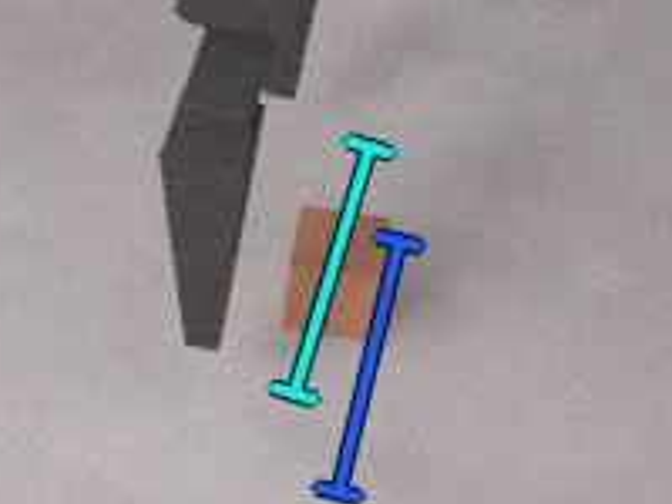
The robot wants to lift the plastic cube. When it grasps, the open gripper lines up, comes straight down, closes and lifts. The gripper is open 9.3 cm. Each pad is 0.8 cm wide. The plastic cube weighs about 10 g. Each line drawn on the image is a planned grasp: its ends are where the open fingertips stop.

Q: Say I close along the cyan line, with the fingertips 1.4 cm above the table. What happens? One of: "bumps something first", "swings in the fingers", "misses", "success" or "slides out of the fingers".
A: success
